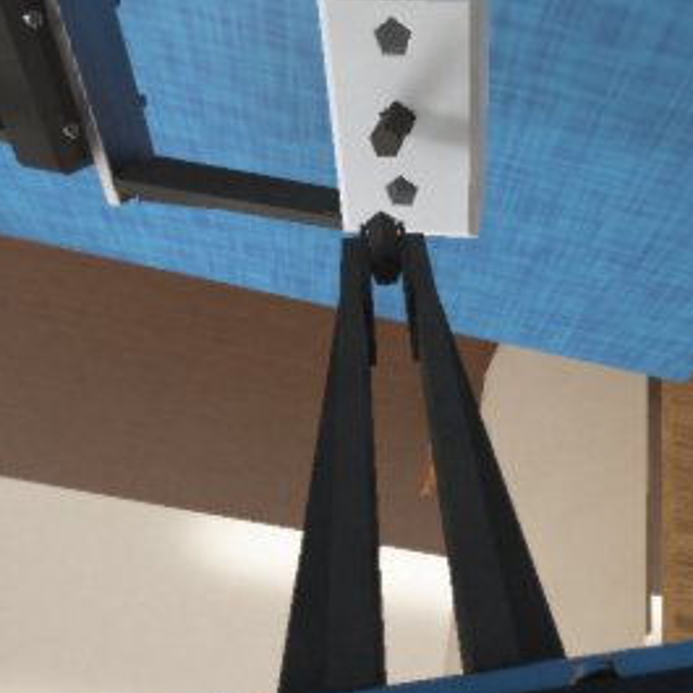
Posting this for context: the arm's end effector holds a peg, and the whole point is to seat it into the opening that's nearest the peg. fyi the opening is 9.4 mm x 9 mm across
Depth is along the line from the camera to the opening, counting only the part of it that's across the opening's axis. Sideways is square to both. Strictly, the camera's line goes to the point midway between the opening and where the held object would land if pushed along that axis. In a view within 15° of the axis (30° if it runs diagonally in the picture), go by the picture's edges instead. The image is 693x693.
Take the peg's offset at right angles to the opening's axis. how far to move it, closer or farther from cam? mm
closer, 4 mm
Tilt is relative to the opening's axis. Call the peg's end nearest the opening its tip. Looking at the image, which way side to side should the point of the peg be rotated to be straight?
Right
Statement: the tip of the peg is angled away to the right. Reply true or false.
false
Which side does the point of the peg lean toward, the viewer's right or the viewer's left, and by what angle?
The viewer's left, 12°
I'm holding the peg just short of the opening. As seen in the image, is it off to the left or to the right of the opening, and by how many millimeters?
To the left, 2 mm
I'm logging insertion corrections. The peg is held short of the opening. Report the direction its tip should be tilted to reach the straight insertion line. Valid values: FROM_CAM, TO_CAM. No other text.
TO_CAM
